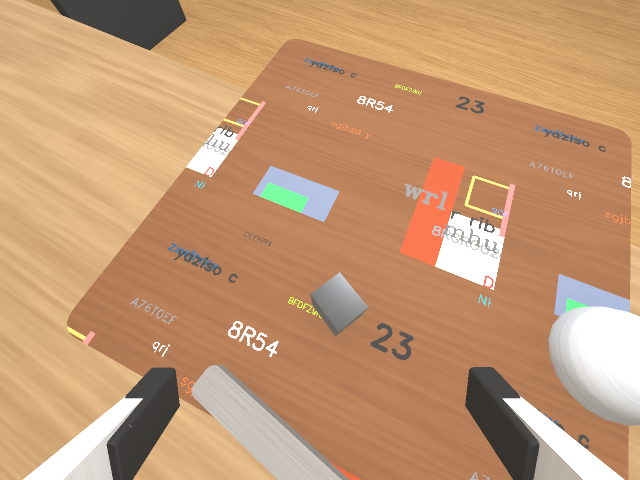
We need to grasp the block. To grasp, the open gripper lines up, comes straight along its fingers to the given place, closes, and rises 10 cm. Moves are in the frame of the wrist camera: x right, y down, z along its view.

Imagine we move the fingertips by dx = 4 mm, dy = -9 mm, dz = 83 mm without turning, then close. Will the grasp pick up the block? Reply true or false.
true

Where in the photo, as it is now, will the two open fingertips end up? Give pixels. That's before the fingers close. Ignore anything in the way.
(248, 306) and (405, 306)

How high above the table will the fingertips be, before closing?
9 mm

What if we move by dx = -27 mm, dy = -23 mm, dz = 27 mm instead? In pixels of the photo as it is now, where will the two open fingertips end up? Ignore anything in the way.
(150, 305) and (375, 305)

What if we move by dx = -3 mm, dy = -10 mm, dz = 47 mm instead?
(218, 321) and (413, 320)

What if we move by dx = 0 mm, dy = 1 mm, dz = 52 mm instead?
(226, 339) and (416, 338)

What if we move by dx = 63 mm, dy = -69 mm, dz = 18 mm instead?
(349, 199) and (594, 198)

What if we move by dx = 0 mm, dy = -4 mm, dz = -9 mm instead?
(164, 388) and (481, 388)

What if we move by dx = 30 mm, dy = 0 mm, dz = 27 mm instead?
(275, 356) and (502, 355)

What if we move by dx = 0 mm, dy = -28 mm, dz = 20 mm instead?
(202, 295) and (441, 295)
